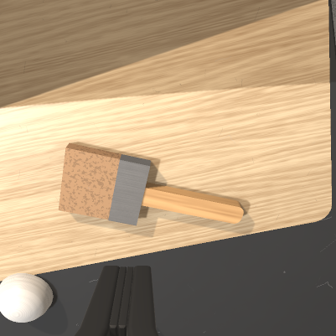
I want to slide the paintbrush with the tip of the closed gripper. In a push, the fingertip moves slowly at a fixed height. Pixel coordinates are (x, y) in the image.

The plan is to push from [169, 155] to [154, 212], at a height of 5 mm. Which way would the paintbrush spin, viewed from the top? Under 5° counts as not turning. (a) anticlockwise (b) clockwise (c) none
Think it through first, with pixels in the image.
In the image, it goes mostly down.
The center of mass is at [134, 191].
The push's line passes right of the center of mass.
Pushing down, right of the center of mass, turns it clockwise.
Answer: b
